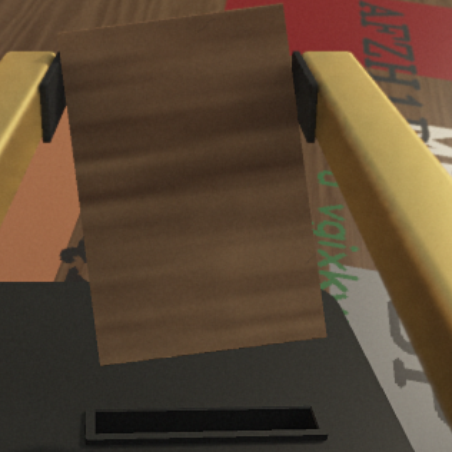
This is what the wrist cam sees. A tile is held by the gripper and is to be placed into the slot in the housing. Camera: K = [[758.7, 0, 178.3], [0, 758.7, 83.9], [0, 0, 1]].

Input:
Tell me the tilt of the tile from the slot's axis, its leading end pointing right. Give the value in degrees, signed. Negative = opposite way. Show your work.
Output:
Leading end at [213, 347]
50 mm back along its center line: [174, 52]
If it were straight, that would be at [238, 61]
The difference has a component of 68.2 px left
At about 6.31 px/mm, that's 68.2 / 6.31 = 10.8 mm
Its tail end leans asin(10.8 / 50) = 12° that way, so its leading end points right
=> 12

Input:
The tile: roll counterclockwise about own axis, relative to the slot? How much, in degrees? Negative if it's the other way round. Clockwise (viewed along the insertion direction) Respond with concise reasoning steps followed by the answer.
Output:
Across its leading end, its midline runs from [101, 361] to [324, 333]
Matched to the slot, that would run from [101, 365] to [322, 330]
So it's rolled about 5° clockwise
=> -5

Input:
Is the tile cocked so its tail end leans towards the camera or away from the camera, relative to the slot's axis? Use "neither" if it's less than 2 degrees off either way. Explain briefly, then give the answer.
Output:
If it were straight, the tile would be seen about 54° from end-on
It's seen about 71° from end-on
Its tail end leans 71 - 54 = 17° away from the camera, so its leading end points towards the camera
=> Away

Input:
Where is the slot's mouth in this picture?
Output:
[206, 419]

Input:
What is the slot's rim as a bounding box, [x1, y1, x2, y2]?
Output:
[95, 406, 317, 432]

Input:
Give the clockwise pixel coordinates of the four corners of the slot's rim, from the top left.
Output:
[95, 410], [310, 406], [317, 427], [95, 432]

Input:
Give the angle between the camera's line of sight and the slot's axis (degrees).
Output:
49 degrees

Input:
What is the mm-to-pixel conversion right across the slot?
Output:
5.8

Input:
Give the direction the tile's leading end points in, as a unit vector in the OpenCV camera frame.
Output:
[0.13, 0.99, -0.01]

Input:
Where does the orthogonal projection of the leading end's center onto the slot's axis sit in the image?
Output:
[212, 348]

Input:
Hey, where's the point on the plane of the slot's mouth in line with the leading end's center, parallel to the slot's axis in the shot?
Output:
[206, 418]

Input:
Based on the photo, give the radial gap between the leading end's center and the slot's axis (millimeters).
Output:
0.1 mm
